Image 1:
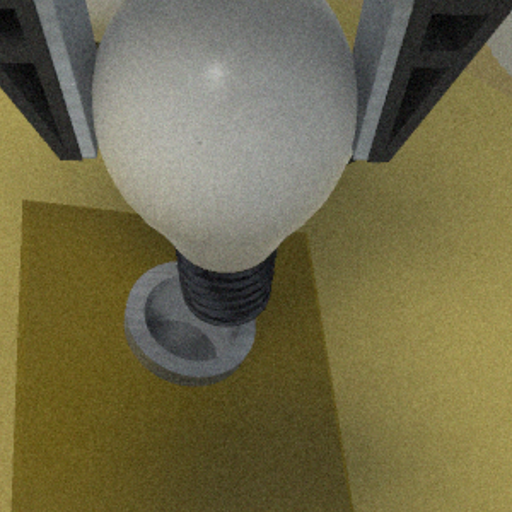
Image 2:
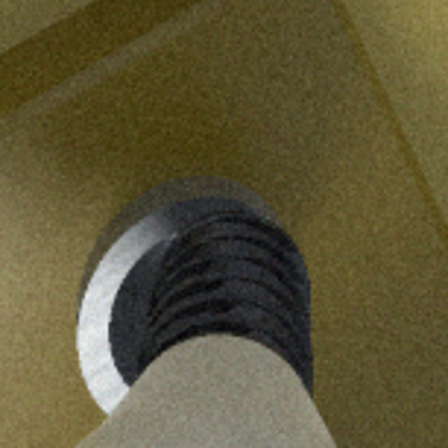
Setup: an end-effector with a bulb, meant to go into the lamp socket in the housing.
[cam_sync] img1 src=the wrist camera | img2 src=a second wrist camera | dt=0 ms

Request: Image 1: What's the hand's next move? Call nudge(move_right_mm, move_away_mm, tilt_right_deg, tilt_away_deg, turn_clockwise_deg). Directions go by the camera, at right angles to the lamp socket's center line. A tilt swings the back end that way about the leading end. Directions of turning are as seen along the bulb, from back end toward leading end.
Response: nudge(-3.7, -5.5, 14, 5, 0)
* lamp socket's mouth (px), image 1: [193, 316]
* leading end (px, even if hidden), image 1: [226, 289]
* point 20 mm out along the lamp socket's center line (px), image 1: [219, 250]
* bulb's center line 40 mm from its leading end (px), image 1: [225, 91]
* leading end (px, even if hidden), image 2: [232, 283]
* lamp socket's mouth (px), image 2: [193, 316]
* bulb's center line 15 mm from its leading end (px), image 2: [221, 410]
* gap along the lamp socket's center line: 4.5 mm
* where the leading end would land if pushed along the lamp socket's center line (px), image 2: [225, 257]
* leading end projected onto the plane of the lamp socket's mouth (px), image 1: [220, 303]

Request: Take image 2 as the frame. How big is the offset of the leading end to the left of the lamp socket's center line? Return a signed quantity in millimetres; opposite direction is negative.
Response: -4.8

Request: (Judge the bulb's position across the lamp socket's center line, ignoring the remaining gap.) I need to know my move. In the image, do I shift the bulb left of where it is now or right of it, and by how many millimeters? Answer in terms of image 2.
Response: Left of it, 4.8 mm
